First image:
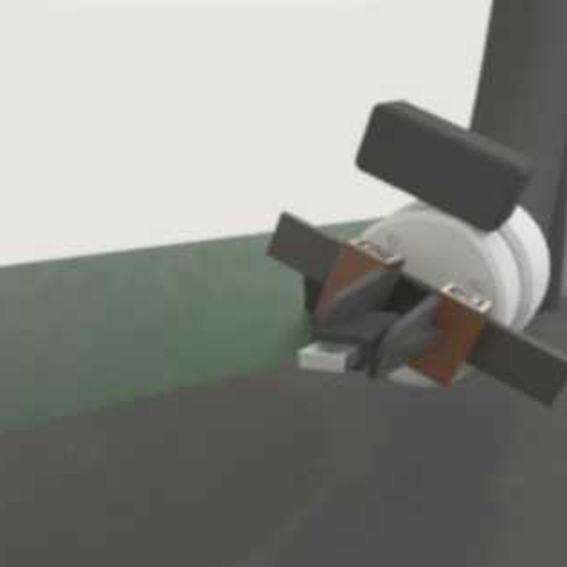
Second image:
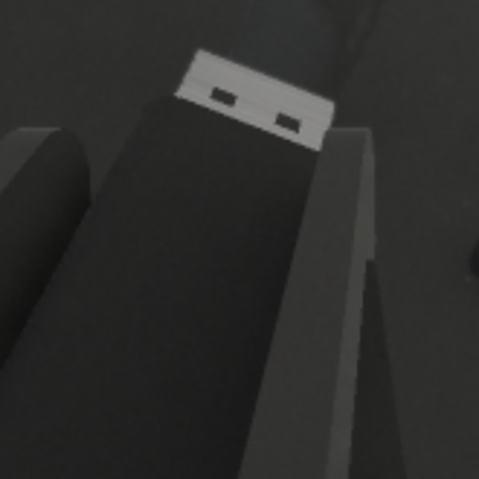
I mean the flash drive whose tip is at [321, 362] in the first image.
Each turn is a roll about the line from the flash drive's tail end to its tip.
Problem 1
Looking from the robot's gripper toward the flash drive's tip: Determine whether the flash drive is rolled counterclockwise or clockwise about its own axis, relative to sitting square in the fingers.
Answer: Clockwise
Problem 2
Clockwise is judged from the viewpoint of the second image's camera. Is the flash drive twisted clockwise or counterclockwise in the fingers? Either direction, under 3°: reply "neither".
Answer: Clockwise
